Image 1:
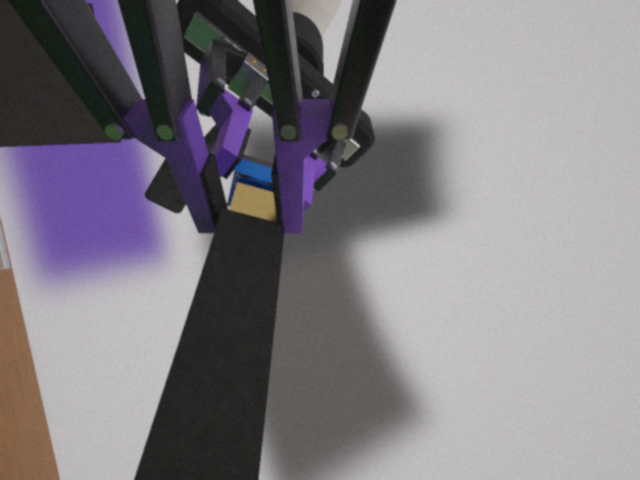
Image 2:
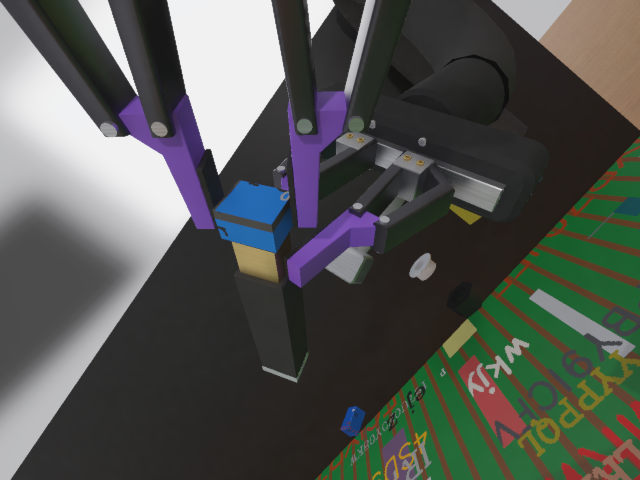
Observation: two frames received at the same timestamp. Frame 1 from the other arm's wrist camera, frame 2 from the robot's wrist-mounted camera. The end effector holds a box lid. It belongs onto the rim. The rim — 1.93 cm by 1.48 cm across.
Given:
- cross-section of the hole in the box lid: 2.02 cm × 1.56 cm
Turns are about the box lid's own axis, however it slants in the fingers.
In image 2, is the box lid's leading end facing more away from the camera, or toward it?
away
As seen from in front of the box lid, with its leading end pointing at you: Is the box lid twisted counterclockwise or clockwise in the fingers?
counterclockwise
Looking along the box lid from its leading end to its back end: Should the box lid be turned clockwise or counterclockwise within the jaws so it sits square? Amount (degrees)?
19.9° clockwise
